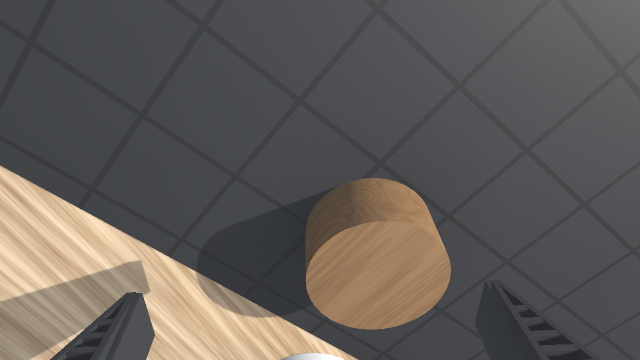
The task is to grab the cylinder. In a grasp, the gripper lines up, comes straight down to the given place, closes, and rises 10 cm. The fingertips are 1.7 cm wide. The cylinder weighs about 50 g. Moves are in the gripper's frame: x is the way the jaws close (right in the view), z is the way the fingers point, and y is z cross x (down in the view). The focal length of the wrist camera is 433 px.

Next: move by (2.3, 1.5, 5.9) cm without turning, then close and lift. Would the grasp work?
Yes.

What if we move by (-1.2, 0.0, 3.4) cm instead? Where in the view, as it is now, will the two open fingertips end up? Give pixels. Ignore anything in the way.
(143, 238) and (409, 230)

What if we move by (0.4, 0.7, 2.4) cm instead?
(189, 271) and (464, 263)

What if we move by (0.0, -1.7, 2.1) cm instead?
(159, 217) and (464, 208)

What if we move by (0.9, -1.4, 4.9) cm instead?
(210, 180) and (464, 172)
